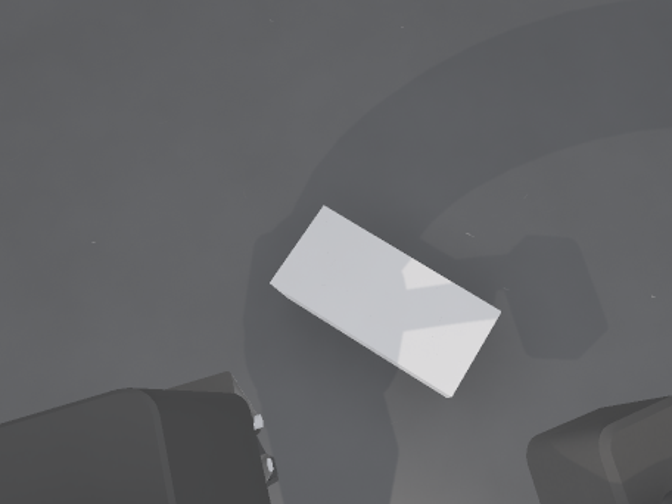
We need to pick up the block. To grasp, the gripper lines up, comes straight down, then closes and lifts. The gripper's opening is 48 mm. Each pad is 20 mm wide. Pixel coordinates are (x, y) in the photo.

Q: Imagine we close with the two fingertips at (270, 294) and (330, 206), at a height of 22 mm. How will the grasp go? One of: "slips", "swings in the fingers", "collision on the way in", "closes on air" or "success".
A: success
